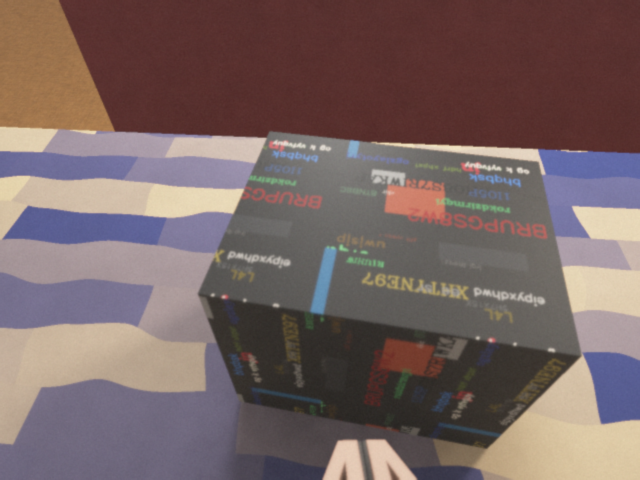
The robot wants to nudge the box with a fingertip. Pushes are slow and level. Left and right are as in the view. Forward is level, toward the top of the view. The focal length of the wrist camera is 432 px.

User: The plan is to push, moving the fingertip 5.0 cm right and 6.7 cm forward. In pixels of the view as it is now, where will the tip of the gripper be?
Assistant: (495, 252)

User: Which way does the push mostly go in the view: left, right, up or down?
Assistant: up

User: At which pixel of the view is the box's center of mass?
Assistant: (378, 290)

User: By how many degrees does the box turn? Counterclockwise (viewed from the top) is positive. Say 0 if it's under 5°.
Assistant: 39

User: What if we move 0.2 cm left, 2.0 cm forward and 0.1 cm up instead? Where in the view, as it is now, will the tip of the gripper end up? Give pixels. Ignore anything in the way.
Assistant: (350, 388)

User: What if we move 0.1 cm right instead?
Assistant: (366, 472)

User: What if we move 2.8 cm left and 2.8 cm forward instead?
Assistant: (255, 361)

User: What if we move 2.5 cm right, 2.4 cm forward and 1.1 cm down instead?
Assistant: (439, 392)

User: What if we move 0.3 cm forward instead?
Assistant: (360, 461)

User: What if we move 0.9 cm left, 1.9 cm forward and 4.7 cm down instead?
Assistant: (321, 444)
